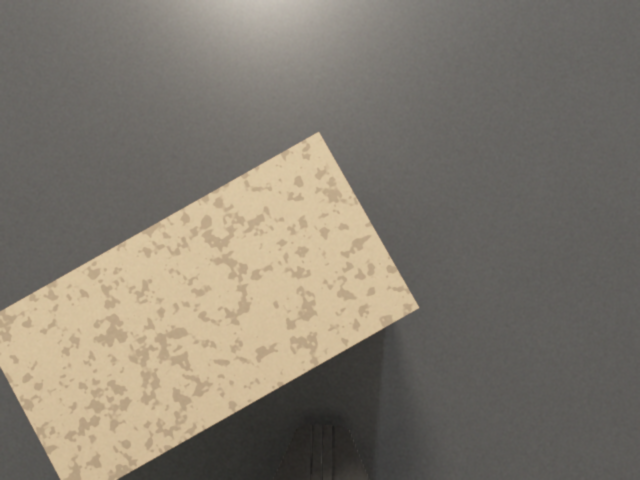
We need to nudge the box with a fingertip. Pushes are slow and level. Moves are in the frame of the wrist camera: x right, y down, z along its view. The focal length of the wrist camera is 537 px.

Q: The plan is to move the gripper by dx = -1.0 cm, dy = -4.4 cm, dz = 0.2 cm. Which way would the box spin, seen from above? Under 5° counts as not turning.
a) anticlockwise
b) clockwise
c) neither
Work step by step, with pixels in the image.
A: The push goes from (322, 431) to (282, 254).
In the image, it goes mostly up.
The center of mass is at (223, 304). Projected to the push's height, it's at (238, 298).
The push's line passes right of the center of mass.
Pushing up, right of the center of mass, turns it counterclockwise.
Answer: a

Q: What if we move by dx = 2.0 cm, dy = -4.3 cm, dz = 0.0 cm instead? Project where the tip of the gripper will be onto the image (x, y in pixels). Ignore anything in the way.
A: (404, 259)
